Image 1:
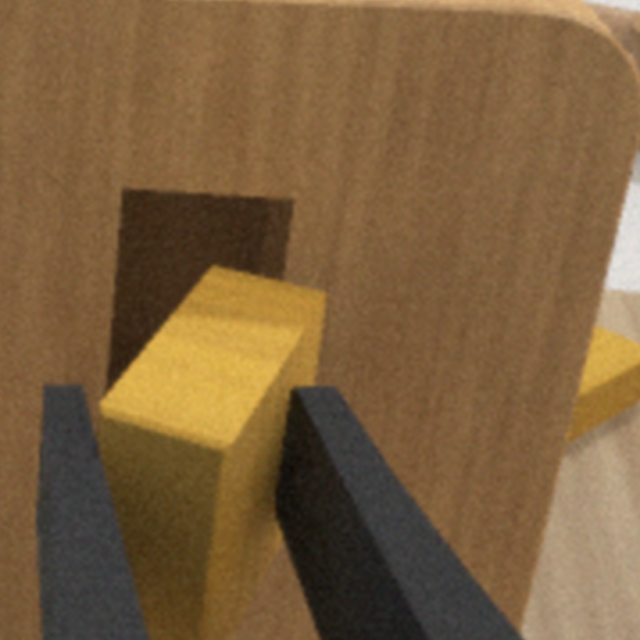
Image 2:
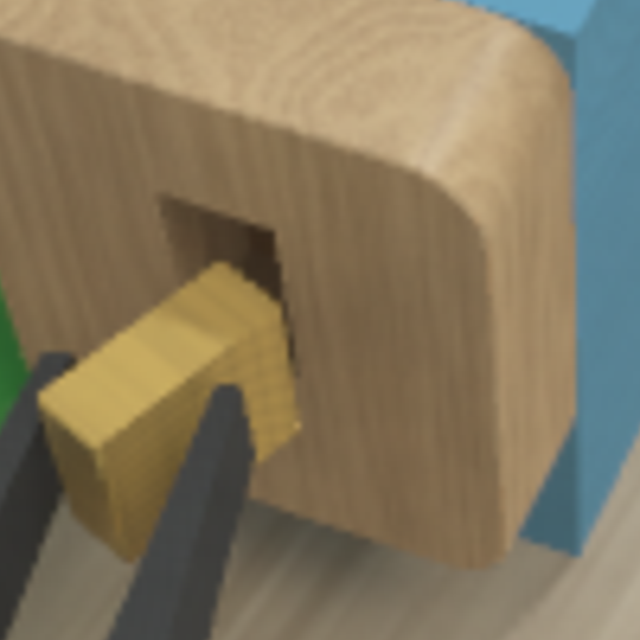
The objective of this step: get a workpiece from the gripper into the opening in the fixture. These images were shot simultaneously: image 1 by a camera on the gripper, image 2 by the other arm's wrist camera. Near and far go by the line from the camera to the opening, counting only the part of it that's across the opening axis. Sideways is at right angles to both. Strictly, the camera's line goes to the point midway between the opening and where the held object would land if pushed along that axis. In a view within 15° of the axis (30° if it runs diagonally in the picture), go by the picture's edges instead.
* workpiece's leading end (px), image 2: [263, 345]
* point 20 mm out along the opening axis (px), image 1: [201, 460]
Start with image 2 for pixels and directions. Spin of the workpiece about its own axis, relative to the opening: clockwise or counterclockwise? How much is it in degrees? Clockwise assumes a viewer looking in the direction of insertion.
0 degrees
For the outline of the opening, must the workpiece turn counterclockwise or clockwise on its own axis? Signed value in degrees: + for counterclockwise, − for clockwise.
0
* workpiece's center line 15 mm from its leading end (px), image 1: [201, 476]
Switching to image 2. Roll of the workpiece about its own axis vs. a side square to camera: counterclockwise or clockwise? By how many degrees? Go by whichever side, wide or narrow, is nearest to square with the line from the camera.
33 degrees counterclockwise
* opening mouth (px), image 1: [192, 331]
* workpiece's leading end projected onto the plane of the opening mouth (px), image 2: [278, 322]
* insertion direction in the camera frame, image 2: [0.34, -0.78, 0.52]
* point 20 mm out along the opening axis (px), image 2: [149, 419]
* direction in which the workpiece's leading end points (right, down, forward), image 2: [0.65, -0.61, 0.45]
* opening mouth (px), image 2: [230, 289]
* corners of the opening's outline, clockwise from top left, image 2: [155, 191], [273, 229], [300, 379], [191, 343]
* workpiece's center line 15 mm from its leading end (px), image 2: [165, 421]
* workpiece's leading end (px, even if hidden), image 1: [255, 391]
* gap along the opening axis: 3.8 mm
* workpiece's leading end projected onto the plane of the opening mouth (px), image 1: [252, 369]
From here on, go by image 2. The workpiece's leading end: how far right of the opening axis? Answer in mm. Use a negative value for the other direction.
6.5
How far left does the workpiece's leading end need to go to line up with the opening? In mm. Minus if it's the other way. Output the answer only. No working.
6.5
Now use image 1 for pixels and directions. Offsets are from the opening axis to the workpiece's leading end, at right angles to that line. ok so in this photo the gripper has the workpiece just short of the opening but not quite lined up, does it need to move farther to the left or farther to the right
farther to the left
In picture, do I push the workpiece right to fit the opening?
No
